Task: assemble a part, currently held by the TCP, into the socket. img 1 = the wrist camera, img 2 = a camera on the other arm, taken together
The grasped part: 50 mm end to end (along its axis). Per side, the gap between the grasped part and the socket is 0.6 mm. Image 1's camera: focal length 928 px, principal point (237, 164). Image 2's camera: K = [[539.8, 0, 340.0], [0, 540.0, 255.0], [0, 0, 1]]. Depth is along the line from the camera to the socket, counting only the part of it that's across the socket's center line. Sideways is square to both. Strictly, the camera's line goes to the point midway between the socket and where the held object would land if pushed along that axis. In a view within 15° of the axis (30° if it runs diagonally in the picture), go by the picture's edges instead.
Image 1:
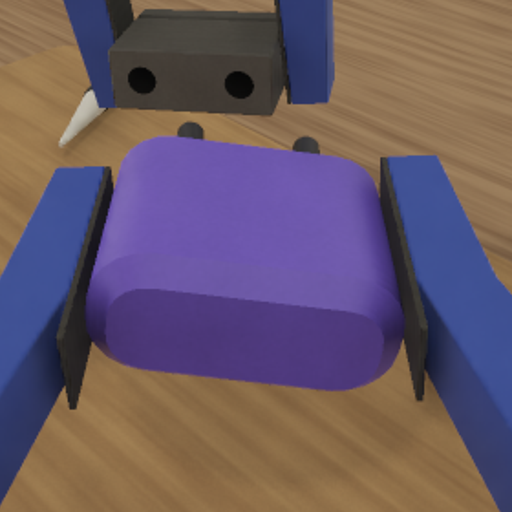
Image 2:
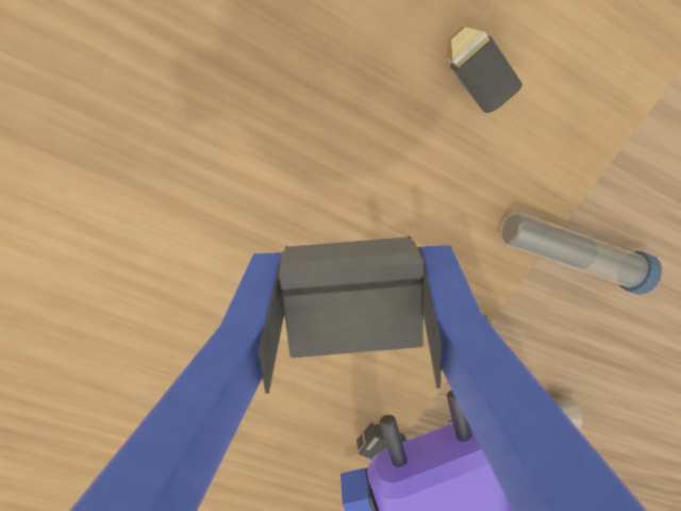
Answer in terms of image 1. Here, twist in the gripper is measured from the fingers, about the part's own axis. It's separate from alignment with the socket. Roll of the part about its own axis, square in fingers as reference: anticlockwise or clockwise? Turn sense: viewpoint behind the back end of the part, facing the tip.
Clockwise
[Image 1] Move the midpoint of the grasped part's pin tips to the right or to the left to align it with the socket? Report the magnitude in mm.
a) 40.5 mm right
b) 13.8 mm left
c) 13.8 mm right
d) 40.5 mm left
b
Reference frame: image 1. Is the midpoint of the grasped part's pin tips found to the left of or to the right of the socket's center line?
Right
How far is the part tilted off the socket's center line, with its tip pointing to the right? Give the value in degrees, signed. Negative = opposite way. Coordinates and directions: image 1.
-10
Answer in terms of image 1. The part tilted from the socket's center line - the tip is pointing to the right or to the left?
Left
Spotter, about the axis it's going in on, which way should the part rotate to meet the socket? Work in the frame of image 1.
Counterclockwise
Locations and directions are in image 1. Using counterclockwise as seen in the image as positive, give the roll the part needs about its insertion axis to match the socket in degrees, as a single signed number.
10
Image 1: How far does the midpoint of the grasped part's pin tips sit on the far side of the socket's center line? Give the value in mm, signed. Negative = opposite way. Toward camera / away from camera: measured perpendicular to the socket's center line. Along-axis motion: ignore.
-8.1
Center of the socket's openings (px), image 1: (189, 82)
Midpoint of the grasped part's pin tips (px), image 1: (248, 139)
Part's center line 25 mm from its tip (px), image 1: (246, 223)
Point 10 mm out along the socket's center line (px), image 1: (175, 105)
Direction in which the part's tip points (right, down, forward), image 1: [0.02, -0.49, 0.87]
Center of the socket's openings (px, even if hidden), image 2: (355, 338)
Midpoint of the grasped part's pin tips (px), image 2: (420, 406)
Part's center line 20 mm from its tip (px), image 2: (435, 460)
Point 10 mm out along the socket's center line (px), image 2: (357, 371)
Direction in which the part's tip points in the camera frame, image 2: [-0.26, -0.87, -0.43]
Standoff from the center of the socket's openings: 22.3 mm
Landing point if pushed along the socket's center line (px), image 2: (420, 334)
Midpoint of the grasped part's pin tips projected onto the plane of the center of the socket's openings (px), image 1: (273, 84)
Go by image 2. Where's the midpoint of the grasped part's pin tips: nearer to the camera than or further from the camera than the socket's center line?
Further
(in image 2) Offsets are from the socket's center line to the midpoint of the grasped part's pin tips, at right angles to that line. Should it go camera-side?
Yes.
